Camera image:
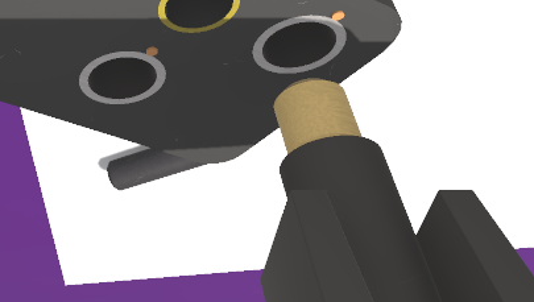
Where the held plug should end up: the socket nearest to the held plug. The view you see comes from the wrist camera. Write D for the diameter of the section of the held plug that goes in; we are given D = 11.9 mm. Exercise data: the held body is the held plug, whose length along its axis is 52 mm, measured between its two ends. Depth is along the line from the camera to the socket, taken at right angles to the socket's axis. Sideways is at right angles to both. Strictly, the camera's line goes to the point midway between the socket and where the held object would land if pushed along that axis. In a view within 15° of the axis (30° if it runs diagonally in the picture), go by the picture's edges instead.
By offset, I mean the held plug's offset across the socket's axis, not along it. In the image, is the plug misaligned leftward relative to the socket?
Yes

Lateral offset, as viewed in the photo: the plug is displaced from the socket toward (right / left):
Left

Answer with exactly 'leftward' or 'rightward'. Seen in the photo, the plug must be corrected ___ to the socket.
rightward

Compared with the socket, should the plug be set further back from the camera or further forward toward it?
Further forward

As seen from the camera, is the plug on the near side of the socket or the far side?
far
